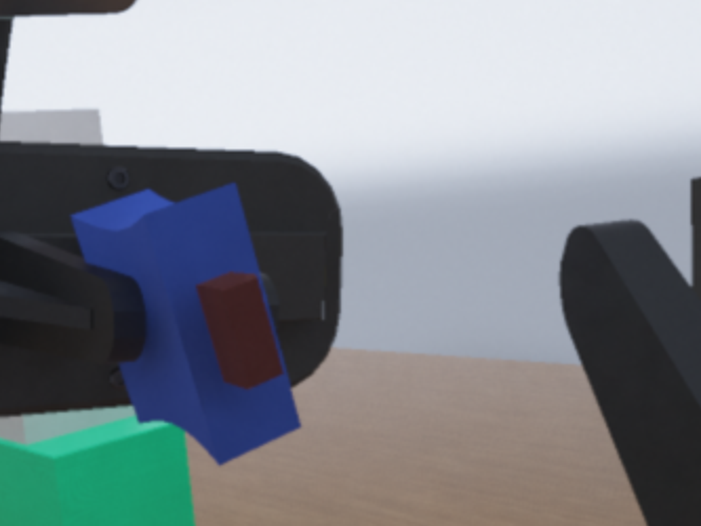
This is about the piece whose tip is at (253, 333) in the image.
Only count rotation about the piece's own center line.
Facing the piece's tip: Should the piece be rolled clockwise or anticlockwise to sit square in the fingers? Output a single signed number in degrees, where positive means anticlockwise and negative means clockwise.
-18
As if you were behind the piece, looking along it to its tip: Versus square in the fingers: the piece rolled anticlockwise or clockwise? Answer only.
Clockwise
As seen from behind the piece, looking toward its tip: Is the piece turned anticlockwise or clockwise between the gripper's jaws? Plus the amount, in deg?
Clockwise, 18 deg
